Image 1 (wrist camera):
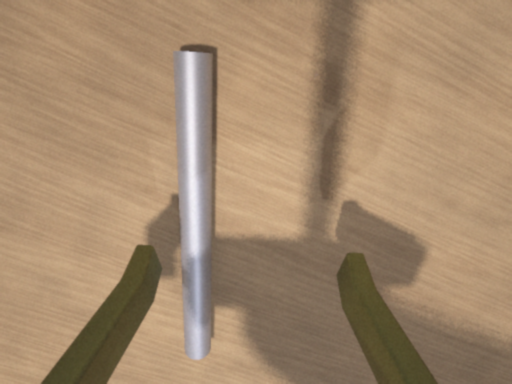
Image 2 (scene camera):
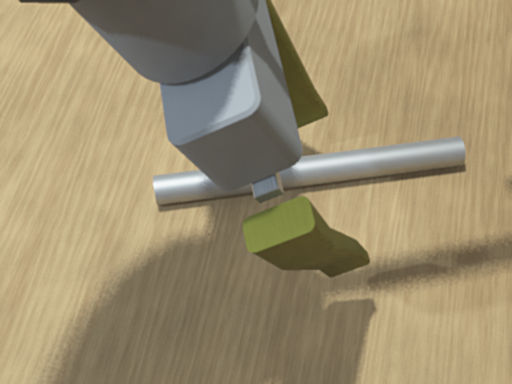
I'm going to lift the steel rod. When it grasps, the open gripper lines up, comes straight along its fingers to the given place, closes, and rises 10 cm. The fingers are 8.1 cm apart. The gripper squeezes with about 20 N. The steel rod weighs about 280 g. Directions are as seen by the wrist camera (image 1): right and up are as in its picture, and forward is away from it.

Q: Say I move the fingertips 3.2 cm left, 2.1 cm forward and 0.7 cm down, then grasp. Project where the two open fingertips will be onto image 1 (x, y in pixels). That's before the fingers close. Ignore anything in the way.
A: (109, 262) and (268, 268)

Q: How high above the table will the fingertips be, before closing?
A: 1.9 cm

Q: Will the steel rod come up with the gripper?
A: No.

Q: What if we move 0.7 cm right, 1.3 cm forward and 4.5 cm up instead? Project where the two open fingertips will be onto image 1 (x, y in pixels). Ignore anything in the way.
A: (180, 160) and (347, 167)

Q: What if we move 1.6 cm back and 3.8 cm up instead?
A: (145, 169) and (352, 177)

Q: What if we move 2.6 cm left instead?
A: (99, 258) and (282, 265)

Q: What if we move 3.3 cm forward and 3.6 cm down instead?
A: (177, 310) and (324, 315)

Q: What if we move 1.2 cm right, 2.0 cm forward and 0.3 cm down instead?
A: (195, 256) and (354, 262)

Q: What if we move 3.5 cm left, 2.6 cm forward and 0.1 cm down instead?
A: (107, 250) and (260, 256)
